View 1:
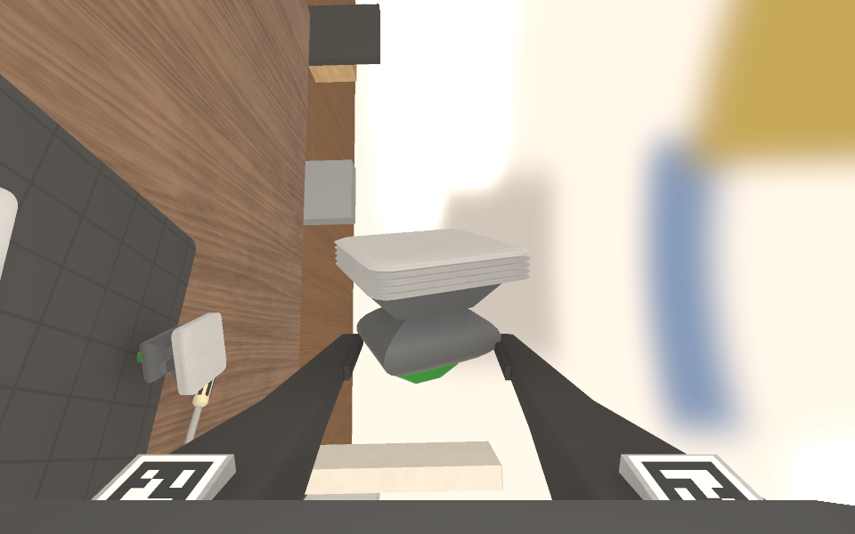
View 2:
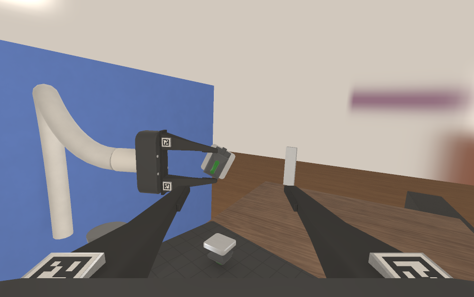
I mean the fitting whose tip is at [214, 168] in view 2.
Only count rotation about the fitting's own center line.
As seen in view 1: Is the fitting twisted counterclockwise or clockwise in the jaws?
Counterclockwise
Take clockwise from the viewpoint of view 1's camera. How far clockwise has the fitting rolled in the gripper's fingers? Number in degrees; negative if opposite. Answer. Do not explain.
-25
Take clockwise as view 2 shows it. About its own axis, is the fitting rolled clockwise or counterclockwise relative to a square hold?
Clockwise
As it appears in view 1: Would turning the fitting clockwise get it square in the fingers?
Yes
